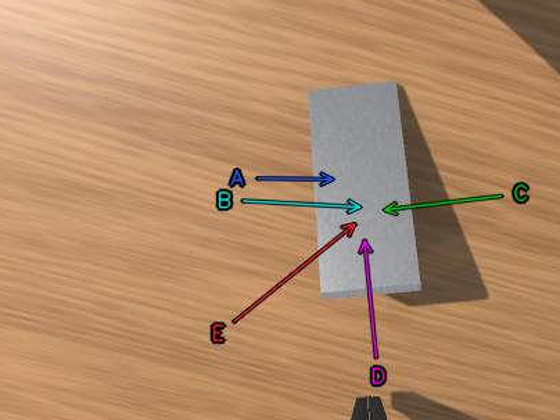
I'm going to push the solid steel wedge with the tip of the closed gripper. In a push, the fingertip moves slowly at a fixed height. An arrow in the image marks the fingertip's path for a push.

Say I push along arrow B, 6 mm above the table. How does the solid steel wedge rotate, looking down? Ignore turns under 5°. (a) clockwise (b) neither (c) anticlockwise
b

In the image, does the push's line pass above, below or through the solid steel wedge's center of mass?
Through it

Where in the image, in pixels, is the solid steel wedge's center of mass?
(363, 207)

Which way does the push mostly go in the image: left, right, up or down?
right
